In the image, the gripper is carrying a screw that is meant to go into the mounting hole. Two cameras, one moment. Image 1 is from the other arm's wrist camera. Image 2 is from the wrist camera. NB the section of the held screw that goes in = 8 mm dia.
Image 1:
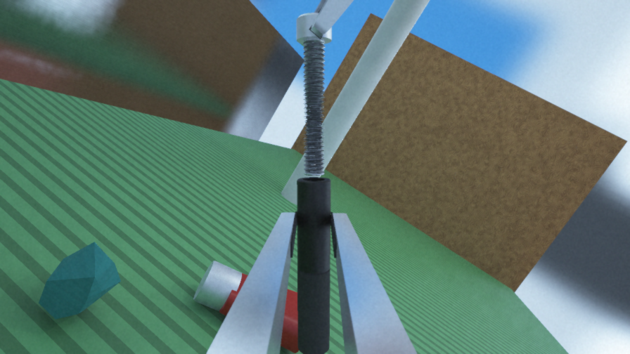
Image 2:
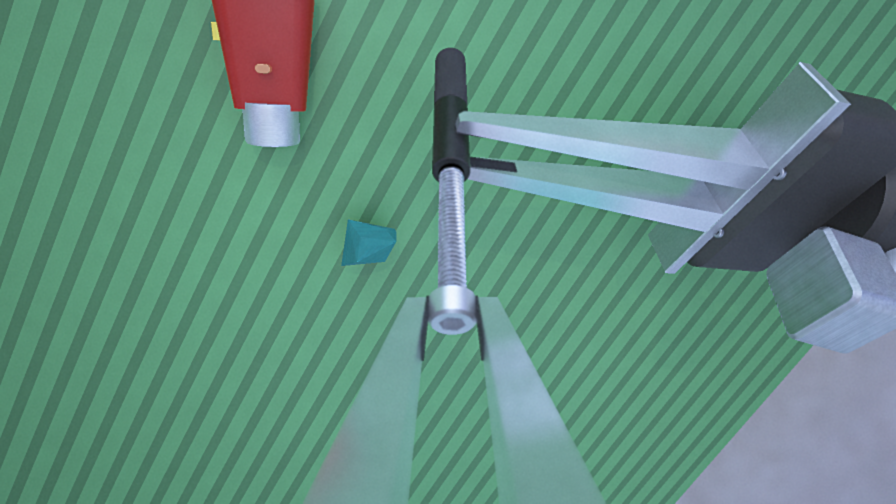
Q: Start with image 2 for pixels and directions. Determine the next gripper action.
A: It's lined up and straight, so push it straight in.
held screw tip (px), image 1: (314,174)
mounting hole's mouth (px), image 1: (313,179)
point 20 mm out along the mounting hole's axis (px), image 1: (313,125)
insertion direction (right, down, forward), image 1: [0.00, 0.99, 0.14]
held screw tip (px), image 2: (451,176)
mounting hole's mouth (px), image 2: (451,172)
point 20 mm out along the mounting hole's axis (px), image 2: (451,217)
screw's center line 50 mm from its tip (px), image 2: (452,306)
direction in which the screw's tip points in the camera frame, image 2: [0.00, -0.78, 0.63]
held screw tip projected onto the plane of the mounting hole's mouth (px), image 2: (451,172)
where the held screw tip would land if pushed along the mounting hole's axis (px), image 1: (314,179)
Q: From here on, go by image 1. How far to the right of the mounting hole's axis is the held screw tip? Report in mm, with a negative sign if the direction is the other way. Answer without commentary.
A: 0.1
